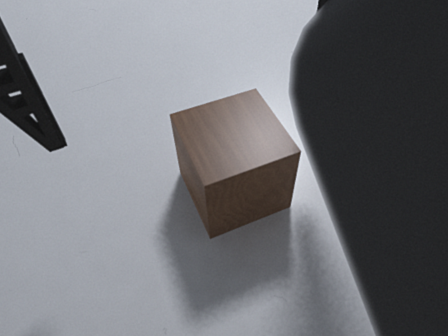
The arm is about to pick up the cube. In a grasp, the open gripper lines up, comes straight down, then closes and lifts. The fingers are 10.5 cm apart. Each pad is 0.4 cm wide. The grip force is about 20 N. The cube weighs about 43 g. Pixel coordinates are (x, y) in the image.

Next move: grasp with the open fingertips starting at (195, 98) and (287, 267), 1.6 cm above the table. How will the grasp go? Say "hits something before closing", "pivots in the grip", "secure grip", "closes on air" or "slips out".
secure grip
